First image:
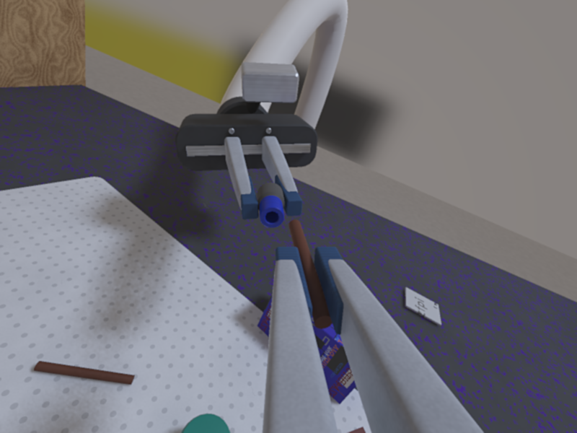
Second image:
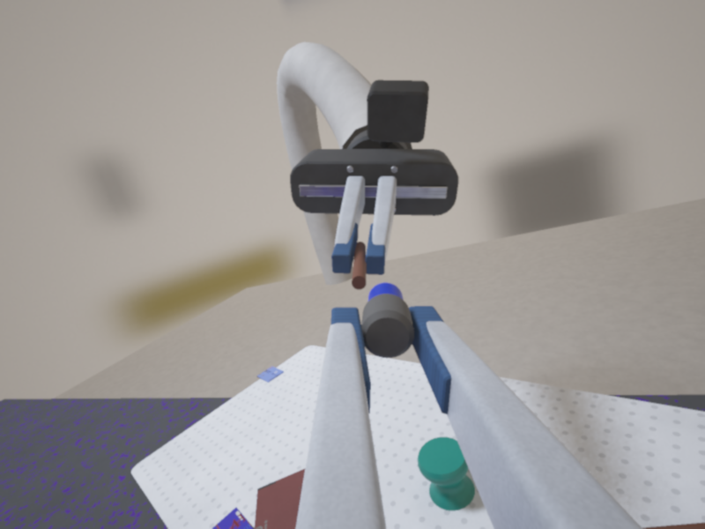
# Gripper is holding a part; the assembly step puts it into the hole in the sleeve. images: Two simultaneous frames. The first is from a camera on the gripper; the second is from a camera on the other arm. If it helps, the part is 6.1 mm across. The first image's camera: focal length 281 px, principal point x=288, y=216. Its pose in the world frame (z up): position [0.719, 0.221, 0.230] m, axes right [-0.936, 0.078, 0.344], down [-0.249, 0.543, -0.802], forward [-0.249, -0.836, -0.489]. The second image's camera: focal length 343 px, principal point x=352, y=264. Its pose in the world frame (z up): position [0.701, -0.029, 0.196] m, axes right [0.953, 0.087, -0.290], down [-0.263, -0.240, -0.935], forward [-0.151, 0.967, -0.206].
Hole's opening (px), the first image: x=272, y=217
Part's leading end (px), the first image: x=294, y=224
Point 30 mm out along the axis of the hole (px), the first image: x=275, y=252
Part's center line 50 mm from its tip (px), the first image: x=316, y=298
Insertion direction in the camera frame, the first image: [-0.09, -0.50, 0.86]
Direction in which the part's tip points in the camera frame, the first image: [-0.14, -0.49, 0.86]
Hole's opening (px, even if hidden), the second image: x=385, y=298
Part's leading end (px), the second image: x=358, y=282
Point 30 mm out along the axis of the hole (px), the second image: x=384, y=274
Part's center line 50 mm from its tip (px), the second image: x=360, y=251
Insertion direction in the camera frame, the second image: [-0.07, 0.28, -0.96]
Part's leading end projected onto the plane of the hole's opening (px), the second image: x=357, y=292
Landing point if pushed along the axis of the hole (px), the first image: x=292, y=214
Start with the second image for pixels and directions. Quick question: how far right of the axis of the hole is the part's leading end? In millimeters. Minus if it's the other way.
-11
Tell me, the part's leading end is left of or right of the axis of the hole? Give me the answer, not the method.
Left
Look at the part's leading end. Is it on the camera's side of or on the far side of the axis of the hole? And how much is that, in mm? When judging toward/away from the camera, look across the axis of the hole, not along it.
Camera's side, 2 mm
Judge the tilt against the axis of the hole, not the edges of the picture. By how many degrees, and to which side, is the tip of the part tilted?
2° to the right
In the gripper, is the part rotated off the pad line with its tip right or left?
Right
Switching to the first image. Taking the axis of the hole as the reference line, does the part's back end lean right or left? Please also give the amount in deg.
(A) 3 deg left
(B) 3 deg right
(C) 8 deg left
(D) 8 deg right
B
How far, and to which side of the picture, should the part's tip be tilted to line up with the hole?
3° to the right
